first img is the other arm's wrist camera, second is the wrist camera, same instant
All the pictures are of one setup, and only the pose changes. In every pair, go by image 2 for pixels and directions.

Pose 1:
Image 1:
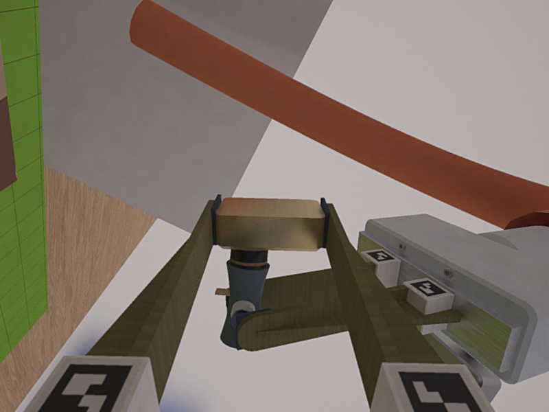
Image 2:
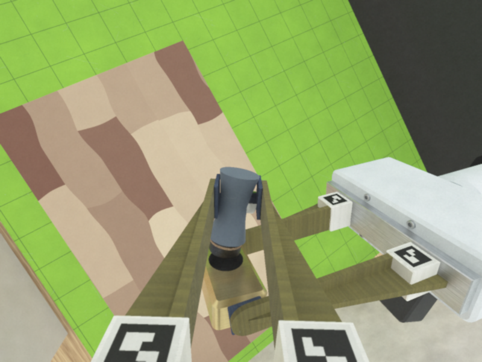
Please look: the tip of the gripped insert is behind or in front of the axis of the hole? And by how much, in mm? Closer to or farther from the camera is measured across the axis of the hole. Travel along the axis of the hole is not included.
behind, 3.3 mm
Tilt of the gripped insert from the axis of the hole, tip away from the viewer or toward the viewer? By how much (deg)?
toward, 7 deg
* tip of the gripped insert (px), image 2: [224, 249]

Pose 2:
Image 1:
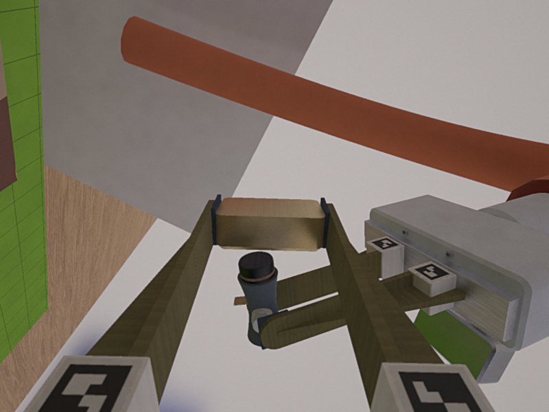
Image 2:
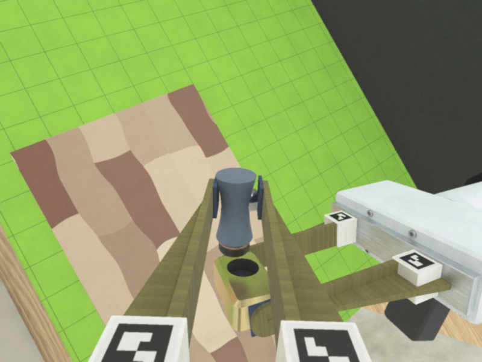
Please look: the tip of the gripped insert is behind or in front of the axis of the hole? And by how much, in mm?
in front, 0.9 mm
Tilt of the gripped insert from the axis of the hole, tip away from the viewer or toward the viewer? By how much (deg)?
away, 9 deg
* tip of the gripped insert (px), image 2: [234, 247]

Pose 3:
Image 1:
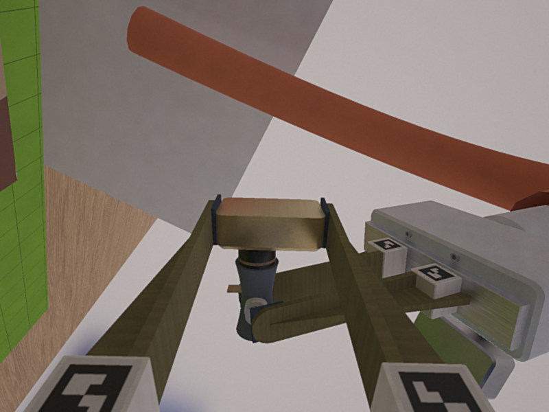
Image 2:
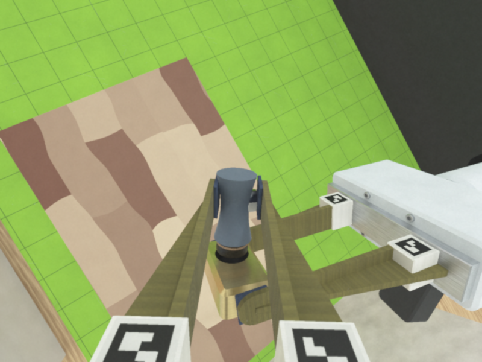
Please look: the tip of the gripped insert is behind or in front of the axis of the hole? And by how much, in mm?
behind, 0.1 mm
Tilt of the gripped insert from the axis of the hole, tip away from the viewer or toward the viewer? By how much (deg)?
0 deg
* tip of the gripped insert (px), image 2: [231, 249]
